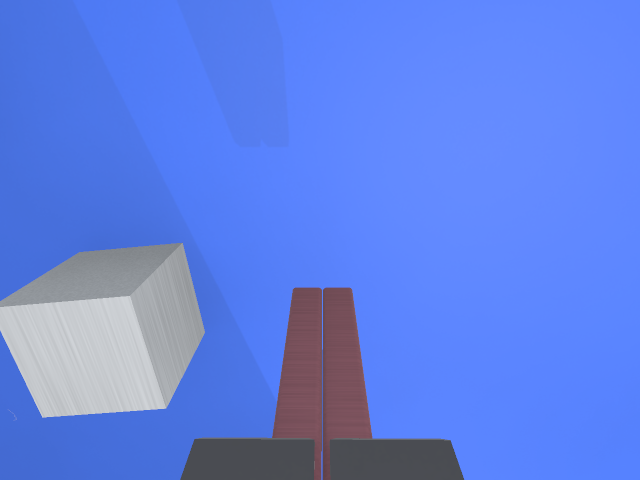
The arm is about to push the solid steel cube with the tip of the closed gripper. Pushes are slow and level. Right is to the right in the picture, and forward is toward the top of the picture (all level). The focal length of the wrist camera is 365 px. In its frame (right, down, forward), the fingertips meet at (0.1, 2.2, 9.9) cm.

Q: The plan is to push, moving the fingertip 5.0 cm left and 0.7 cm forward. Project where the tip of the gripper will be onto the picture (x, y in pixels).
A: (136, 298)

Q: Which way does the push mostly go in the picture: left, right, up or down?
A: left

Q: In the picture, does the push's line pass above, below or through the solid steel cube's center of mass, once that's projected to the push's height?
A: Above it

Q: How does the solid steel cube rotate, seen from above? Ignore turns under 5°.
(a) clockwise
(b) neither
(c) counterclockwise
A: c
